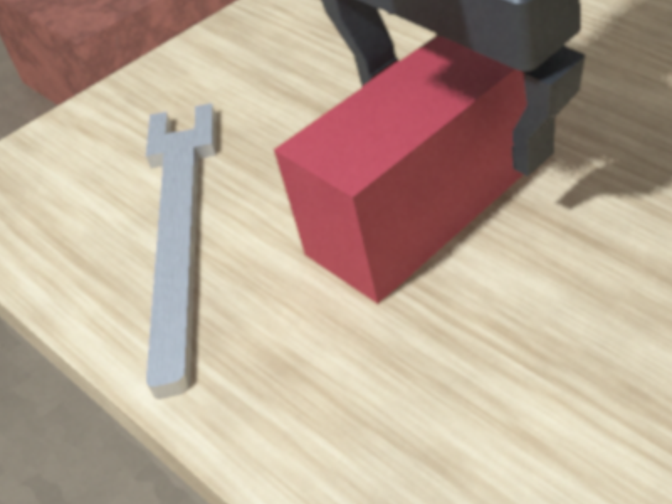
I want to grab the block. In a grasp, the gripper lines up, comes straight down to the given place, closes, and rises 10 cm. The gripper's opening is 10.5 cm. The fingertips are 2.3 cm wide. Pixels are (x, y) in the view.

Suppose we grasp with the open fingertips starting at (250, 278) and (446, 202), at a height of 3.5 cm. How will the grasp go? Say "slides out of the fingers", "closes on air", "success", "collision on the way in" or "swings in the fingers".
collision on the way in
